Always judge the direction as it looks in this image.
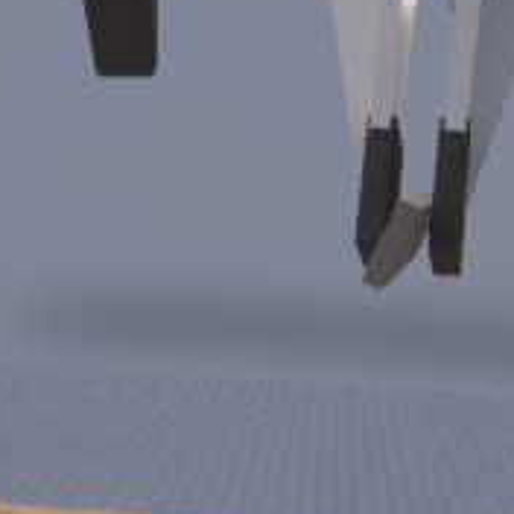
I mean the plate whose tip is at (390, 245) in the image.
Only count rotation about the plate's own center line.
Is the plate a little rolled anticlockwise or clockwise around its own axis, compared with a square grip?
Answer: clockwise
